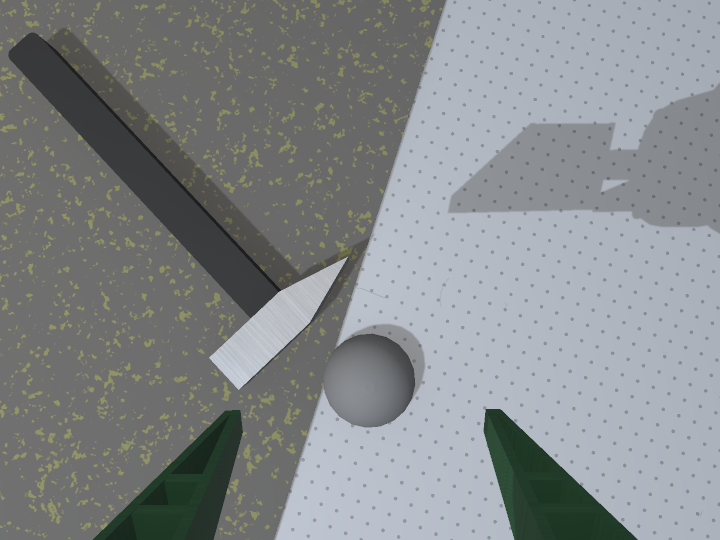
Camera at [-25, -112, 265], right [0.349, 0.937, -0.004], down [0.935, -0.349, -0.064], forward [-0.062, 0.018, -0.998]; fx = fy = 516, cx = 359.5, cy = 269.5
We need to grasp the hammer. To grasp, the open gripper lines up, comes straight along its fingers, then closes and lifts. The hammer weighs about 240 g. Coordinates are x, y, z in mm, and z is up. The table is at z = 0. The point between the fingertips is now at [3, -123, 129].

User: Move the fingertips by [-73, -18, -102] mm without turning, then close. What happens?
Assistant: The fingers miss it, and close on air.

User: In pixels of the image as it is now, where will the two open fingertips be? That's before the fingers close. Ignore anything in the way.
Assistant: [204, 234] and [339, 233]

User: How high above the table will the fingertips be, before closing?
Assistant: 26 mm

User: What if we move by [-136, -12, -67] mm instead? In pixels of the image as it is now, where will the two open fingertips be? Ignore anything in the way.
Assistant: [139, 75] and [294, 74]

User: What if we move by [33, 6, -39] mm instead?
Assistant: [318, 481] and [509, 481]

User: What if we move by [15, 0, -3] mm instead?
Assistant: [263, 472] and [502, 471]

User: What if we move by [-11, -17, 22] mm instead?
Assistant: [125, 422] and [416, 420]

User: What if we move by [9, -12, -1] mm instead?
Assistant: [208, 469] and [451, 468]
